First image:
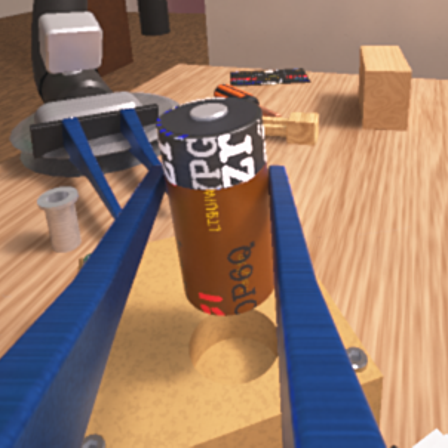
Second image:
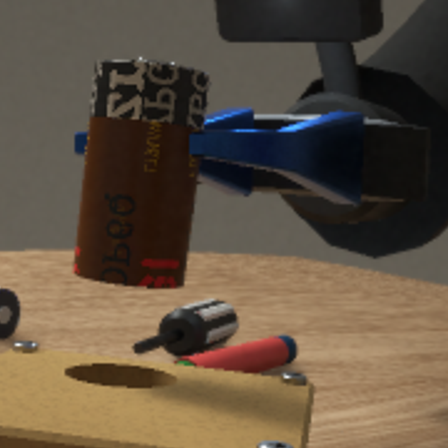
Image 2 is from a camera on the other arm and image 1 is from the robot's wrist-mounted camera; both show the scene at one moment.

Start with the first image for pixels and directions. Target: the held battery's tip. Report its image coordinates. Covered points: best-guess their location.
(230, 280)
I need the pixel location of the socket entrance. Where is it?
(234, 342)
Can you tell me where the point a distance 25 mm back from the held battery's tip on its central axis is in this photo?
(220, 202)
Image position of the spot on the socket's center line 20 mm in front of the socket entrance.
(231, 287)
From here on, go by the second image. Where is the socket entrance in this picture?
(120, 375)
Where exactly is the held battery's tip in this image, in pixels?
(128, 279)
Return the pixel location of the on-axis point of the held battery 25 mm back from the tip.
(140, 173)
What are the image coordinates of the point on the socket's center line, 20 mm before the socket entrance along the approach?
(126, 291)
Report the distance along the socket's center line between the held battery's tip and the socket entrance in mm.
23 mm
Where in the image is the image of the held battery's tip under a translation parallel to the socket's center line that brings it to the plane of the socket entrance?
(121, 374)
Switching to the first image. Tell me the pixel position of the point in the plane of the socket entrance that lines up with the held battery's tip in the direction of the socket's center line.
(234, 342)
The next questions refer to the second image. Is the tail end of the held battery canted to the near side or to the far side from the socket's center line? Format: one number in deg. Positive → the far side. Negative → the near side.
-2
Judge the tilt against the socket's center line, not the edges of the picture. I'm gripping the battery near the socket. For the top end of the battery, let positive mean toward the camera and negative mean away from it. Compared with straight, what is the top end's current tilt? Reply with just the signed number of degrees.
2
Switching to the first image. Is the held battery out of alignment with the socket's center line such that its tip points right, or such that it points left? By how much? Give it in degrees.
3 degrees right
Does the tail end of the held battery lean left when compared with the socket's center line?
Yes
